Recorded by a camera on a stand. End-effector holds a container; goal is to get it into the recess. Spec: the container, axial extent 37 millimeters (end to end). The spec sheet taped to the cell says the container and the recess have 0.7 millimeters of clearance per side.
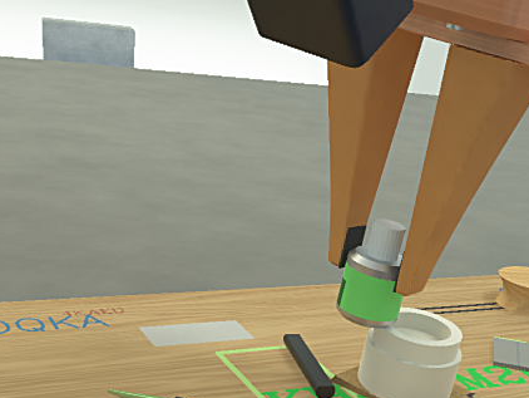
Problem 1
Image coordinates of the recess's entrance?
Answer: x=419, y=325
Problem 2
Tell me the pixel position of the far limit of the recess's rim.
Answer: x=421, y=314
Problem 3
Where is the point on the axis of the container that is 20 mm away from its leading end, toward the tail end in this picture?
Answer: x=378, y=267
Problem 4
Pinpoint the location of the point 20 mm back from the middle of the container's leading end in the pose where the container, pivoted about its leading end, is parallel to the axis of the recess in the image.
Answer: x=376, y=268
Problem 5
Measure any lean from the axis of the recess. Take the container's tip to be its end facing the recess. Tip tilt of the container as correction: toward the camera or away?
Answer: As correction, the tip should be tilted 2.0° away from the camera.
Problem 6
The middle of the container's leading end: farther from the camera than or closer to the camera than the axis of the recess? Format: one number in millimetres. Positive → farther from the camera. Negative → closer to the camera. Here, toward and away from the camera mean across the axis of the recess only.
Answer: -5.6
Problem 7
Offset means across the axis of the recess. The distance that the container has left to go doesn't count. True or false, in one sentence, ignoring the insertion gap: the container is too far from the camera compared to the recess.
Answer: False, it is not too far from the camera.
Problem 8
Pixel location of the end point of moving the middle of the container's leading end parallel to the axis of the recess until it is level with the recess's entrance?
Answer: x=364, y=318
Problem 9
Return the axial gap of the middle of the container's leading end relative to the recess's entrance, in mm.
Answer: 0.6
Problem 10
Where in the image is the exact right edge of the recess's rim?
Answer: x=451, y=333
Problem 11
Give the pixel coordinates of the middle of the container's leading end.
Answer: x=364, y=316
